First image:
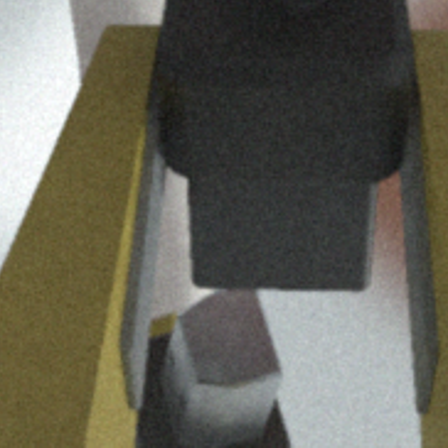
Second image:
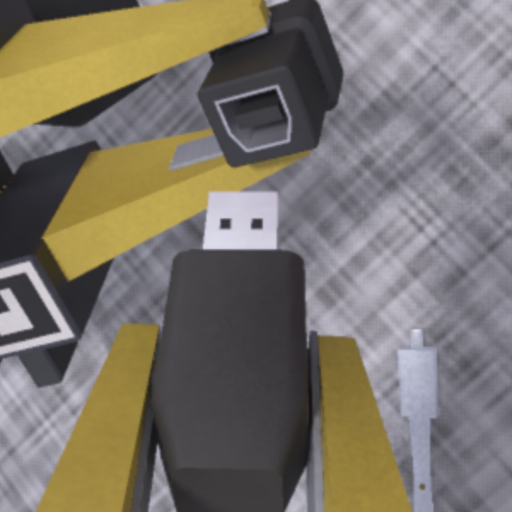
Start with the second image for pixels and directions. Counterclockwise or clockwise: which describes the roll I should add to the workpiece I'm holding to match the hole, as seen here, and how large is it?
Counterclockwise, 20.4°.
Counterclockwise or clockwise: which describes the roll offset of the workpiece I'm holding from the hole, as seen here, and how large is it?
Clockwise, 20.4°.
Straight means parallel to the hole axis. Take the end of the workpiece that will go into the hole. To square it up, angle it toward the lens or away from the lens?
Away from the lens
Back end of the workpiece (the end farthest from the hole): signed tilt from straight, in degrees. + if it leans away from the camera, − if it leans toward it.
4.7°
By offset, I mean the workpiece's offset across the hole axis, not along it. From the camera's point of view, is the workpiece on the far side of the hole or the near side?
The far side
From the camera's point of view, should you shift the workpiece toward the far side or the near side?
The near side
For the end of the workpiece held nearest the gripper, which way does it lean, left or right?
right
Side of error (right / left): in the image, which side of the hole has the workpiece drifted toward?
Right
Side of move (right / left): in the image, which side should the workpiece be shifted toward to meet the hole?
Left
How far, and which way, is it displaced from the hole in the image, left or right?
2.4 mm right
